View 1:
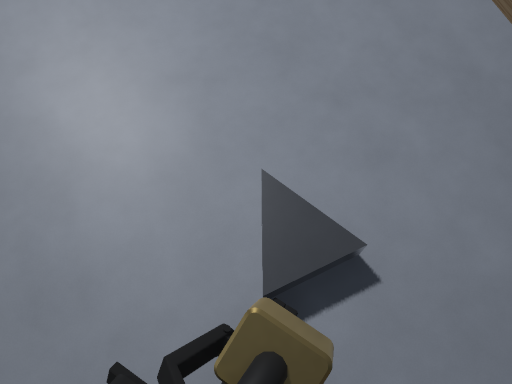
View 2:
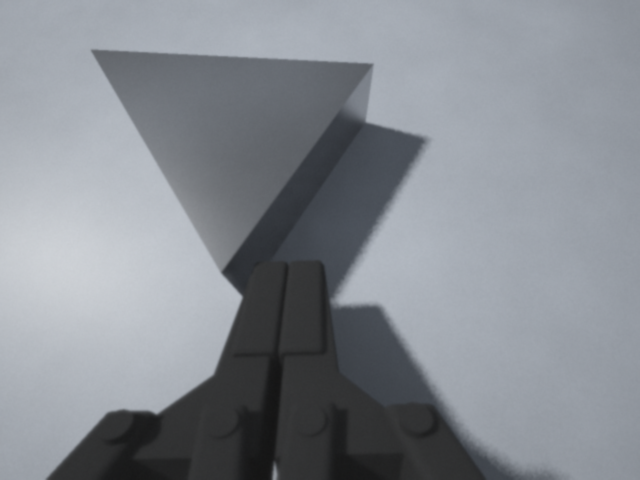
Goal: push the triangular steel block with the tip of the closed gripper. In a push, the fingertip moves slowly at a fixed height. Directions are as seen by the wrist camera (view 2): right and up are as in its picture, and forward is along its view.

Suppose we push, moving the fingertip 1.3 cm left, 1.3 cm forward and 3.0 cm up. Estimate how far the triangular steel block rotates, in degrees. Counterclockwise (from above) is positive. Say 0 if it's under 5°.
-19

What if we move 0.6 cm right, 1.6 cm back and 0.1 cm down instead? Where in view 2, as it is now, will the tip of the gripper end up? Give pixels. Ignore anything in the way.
(312, 307)

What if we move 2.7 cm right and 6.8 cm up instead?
(391, 36)
